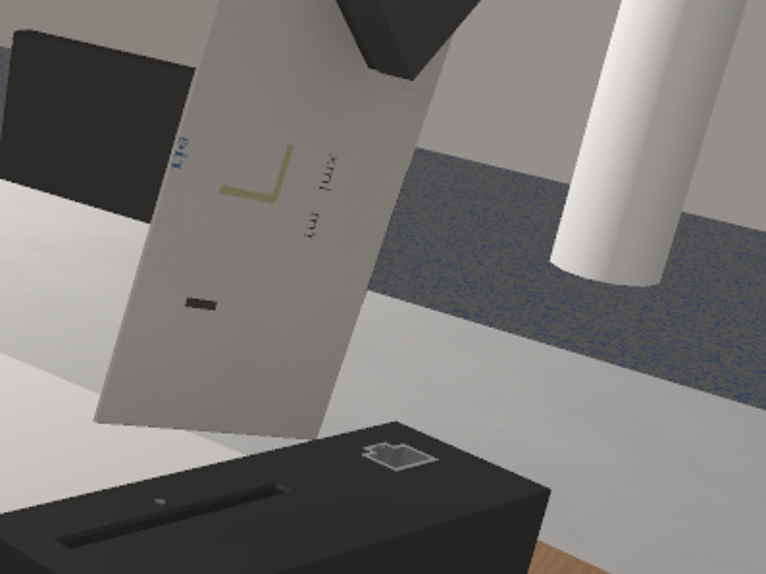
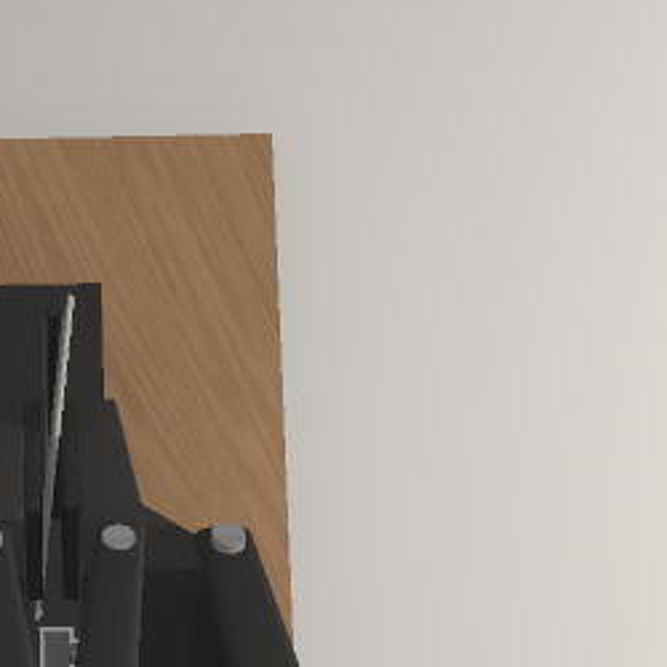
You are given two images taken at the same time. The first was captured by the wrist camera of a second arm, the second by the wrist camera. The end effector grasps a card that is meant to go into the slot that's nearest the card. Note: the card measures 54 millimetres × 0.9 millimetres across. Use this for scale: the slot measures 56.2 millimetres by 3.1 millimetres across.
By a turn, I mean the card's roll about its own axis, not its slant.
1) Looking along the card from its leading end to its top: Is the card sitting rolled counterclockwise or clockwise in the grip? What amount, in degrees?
7° counterclockwise
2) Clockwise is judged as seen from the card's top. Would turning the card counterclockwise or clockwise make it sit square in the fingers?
Counterclockwise
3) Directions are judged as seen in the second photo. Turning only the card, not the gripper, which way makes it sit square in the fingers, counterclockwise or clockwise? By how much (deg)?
7° counterclockwise
